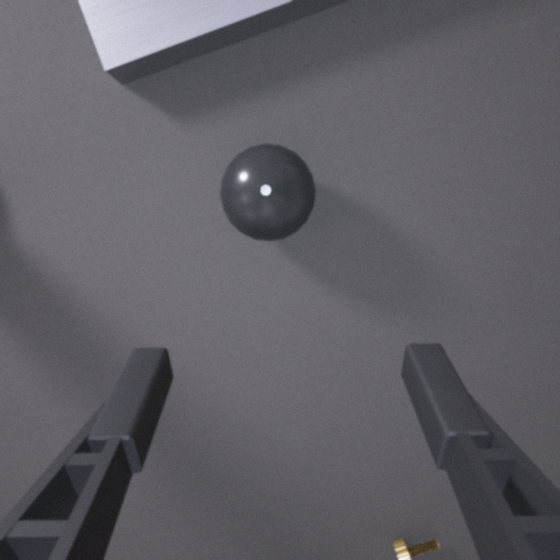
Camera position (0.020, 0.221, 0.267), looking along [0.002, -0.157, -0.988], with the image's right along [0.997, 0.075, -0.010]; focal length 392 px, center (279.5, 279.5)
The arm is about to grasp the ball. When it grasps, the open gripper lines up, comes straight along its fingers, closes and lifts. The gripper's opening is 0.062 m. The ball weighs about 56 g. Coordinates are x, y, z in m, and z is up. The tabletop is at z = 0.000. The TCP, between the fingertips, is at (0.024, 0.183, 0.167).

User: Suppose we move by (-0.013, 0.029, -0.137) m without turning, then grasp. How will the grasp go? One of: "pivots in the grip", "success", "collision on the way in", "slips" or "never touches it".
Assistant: slips
